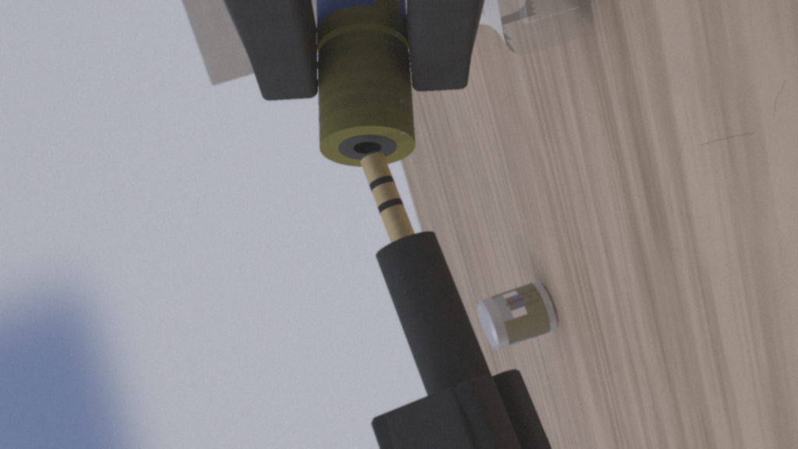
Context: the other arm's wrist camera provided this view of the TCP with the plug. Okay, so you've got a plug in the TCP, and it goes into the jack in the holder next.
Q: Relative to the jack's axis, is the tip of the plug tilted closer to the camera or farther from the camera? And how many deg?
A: closer, 1 deg

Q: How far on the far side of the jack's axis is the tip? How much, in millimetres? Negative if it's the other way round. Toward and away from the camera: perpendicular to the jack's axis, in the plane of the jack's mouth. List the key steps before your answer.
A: Tip at (370, 155), jack at (367, 147)
Gap along the axis ≈ 1.8 mm
Pushed straight in, it lands at (370, 143)
Its miss has a component of 3.9 px closer to the camera
Scale that way ≈ 2.98 px/mm
Offset = 3.9 / 2.98 = 1.3 mm
So: -1.3

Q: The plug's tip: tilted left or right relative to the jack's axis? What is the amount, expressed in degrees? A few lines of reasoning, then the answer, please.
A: Tip at (370, 155)
30 mm back along its center line: (448, 356)
If it were straight, that would be at (380, 369)
The difference has a component of 68.5 px right
At about 7.74 px/mm, that's 68.5 / 7.74 = 8.9 mm
Its rear end leans asin(8.9 / 30) = 17° that way, so its tip points left
So: left, 17 deg

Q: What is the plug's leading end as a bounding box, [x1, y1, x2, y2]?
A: [362, 151, 379, 159]

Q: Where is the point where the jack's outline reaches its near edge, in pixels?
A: (367, 141)

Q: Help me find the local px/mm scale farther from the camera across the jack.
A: 2.9

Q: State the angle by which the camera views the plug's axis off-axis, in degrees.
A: 68 deg

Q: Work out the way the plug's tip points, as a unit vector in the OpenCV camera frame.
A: [-0.35, -0.90, 0.27]
